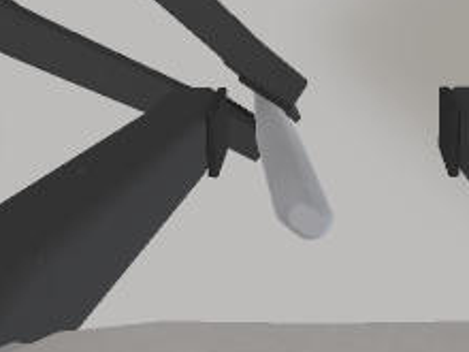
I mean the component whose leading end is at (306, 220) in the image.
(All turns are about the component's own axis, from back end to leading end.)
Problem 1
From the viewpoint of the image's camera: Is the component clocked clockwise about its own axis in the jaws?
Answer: yes

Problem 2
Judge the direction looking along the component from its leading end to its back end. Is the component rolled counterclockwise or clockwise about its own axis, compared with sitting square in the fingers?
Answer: clockwise

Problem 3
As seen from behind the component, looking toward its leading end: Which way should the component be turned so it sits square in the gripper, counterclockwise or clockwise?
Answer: clockwise

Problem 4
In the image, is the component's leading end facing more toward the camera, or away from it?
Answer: toward
